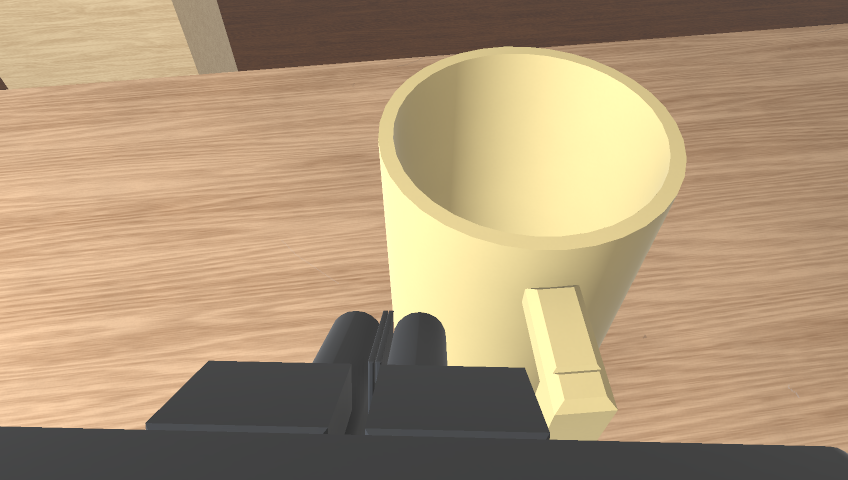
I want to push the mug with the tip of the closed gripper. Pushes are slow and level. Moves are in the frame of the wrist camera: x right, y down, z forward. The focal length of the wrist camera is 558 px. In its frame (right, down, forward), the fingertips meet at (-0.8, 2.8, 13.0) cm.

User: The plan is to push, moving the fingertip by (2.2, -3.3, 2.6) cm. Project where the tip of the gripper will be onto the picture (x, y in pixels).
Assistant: (471, 222)

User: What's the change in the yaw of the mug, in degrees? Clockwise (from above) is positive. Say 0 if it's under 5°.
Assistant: 17

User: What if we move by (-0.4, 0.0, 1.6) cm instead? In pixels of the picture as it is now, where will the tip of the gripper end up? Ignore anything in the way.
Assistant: (378, 345)

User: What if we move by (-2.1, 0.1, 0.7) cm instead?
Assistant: (304, 354)

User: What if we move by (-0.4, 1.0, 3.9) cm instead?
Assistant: (385, 362)

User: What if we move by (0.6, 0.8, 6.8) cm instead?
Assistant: (418, 340)
